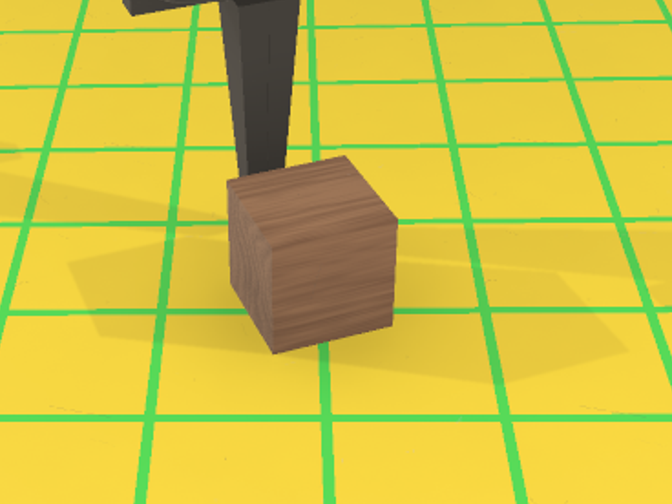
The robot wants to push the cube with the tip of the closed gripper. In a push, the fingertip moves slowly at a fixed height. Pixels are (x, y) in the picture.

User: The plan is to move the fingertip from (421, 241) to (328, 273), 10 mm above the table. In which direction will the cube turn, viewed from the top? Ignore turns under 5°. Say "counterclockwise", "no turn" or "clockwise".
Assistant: no turn
